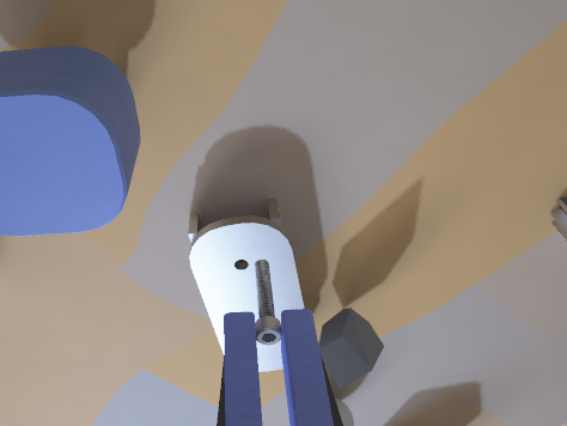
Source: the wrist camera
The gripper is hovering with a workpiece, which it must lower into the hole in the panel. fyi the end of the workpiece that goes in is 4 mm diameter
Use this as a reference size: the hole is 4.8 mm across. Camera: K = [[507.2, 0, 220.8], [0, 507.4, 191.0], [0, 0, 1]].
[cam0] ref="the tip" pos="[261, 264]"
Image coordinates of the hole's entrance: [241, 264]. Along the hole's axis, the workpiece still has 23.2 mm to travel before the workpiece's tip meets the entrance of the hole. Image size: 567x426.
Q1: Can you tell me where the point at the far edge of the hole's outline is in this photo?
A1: [241, 269]
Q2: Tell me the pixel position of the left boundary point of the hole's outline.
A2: [234, 265]
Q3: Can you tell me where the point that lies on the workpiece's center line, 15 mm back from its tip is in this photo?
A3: [265, 306]
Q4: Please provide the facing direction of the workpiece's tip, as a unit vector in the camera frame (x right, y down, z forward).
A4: [0.00, -0.58, 0.81]
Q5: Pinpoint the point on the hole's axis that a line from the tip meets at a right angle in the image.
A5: [244, 319]
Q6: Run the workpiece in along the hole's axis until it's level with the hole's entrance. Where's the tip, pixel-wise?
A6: [256, 211]
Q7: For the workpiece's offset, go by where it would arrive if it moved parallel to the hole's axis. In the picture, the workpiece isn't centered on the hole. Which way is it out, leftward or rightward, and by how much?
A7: Rightward, 6.1 mm
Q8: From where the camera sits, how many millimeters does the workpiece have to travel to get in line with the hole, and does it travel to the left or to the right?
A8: 6.1 mm, to the left
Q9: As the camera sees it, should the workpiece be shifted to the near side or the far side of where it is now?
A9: the far side
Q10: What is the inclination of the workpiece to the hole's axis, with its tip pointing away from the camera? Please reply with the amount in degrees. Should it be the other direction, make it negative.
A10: 0.0
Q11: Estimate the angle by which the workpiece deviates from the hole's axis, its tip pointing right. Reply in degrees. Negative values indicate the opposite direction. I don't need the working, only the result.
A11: 0.0
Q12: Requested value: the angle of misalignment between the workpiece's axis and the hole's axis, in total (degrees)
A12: 0.0
